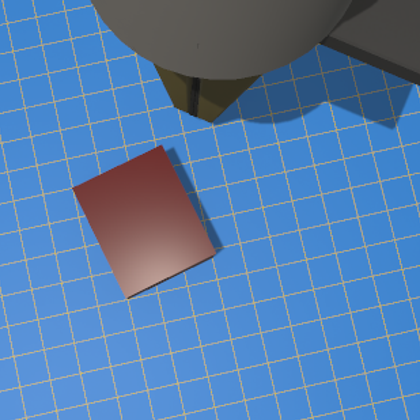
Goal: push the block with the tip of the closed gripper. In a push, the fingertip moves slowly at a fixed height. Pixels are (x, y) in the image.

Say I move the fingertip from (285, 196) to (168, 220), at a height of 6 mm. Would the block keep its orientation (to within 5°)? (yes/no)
yes
